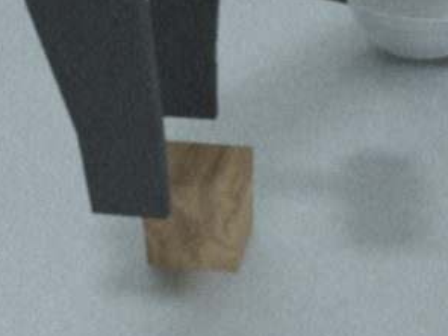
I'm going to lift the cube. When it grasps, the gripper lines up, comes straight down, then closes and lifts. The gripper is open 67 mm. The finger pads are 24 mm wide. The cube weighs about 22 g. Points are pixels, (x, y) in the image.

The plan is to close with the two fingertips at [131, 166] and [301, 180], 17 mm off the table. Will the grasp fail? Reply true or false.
false
